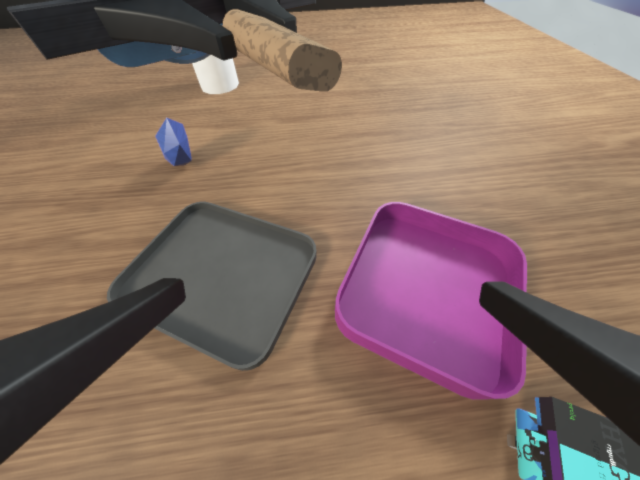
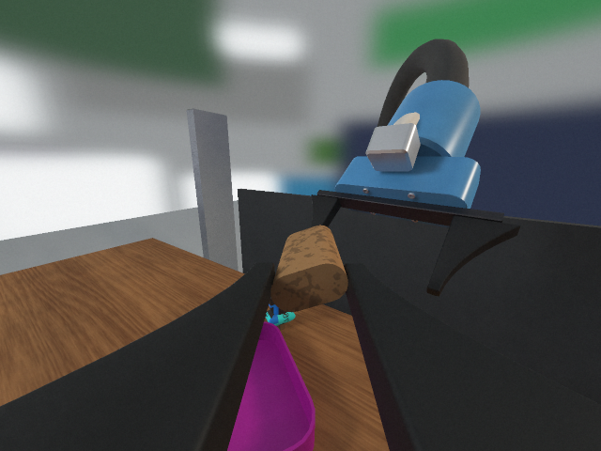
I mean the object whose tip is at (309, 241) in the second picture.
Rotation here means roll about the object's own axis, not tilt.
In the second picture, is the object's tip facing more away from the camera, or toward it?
away
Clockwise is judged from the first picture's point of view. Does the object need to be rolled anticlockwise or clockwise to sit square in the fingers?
anticlockwise
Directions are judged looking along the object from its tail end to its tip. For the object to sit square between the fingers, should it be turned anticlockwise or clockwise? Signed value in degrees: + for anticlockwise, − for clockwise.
-19
